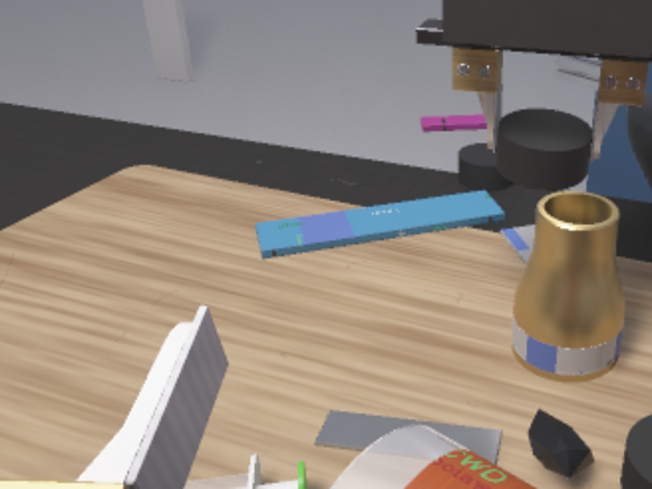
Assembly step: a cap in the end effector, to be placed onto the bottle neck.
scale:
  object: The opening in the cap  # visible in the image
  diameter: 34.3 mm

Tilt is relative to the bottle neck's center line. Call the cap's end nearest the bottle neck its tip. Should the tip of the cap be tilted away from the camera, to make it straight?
No

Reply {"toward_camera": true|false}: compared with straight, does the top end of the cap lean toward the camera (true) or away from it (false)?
{"toward_camera": true}

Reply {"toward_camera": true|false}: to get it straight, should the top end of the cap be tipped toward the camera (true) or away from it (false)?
{"toward_camera": false}

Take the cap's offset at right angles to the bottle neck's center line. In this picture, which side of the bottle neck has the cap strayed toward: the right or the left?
It has strayed toward the left.

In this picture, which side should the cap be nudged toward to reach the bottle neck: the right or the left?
It should be nudged toward the right.

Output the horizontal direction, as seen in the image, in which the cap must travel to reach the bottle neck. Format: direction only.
right

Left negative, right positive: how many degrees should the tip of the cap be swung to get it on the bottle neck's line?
3°

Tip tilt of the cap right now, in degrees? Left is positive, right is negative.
+3°

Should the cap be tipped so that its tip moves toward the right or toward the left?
Its tip should move toward the right.

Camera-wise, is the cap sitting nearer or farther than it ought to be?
farther

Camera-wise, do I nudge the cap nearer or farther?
nearer

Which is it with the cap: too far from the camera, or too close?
Too far from the camera, 13.7 mm.
